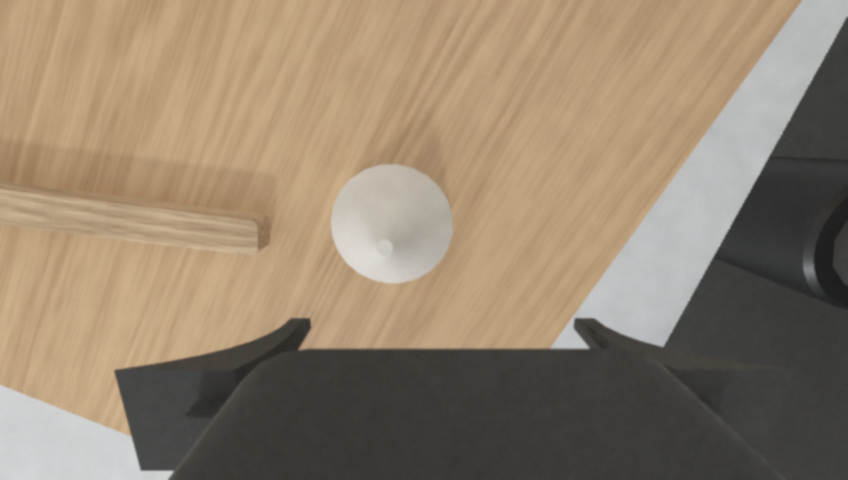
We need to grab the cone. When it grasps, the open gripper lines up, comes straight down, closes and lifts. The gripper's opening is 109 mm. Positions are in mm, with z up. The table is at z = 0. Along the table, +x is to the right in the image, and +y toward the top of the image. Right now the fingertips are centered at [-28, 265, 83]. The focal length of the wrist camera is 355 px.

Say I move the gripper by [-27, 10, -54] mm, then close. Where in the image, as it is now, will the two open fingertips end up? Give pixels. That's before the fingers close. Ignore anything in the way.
[290, 259] and [487, 259]

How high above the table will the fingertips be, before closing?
29 mm

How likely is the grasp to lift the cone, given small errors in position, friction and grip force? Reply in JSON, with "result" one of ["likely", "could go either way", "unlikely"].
{"result": "unlikely"}
